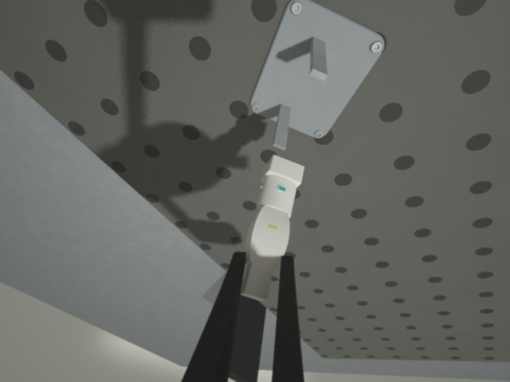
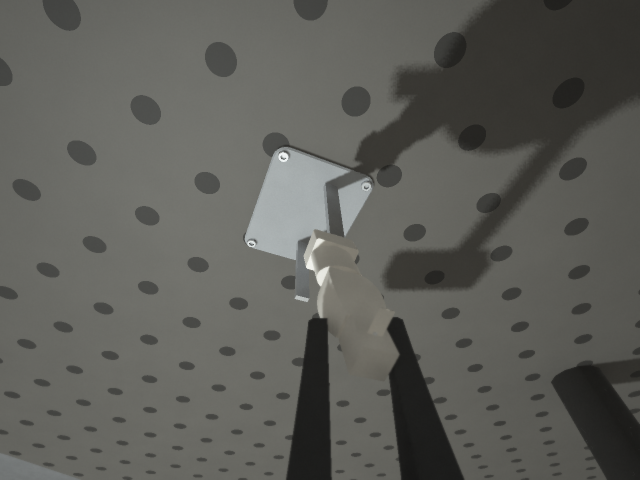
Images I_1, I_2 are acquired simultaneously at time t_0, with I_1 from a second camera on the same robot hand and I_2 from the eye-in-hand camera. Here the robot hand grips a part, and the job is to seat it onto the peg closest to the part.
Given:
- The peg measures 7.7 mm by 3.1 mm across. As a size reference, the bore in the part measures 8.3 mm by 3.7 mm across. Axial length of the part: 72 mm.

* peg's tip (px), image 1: (278, 147)
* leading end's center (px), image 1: (284, 166)
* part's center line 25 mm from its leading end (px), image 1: (275, 204)
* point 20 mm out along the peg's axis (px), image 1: (275, 169)
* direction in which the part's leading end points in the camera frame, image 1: [0.25, -0.85, 0.46]
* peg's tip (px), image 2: (335, 237)
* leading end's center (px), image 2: (328, 248)
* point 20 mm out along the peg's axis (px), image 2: (339, 266)
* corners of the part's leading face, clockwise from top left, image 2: (314, 228), (353, 240), (341, 267), (302, 257)
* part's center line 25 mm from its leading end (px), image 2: (338, 275)
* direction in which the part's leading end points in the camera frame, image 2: [-0.12, -0.40, 0.91]
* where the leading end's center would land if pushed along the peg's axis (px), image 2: (326, 231)
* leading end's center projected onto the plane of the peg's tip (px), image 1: (286, 153)
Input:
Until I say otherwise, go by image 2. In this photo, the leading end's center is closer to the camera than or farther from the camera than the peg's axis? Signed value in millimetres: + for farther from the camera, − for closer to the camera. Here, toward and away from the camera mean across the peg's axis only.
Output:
-4
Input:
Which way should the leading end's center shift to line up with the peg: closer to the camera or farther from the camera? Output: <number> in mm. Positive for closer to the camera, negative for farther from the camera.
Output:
-4
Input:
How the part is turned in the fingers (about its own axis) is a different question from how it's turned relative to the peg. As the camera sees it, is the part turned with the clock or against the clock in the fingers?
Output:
with
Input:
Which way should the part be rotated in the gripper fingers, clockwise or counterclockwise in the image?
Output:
Counterclockwise
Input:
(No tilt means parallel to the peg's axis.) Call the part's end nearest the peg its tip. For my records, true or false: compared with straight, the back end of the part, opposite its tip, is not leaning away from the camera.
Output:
True
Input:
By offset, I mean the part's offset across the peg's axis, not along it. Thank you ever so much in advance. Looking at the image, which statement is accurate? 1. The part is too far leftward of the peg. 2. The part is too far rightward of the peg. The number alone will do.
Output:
1
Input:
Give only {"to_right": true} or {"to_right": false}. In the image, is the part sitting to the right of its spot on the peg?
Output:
{"to_right": false}
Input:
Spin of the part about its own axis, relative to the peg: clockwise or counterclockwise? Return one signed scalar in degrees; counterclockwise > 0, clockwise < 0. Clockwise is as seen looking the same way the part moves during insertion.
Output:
0.4
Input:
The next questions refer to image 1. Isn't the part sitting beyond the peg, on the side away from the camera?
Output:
Yes
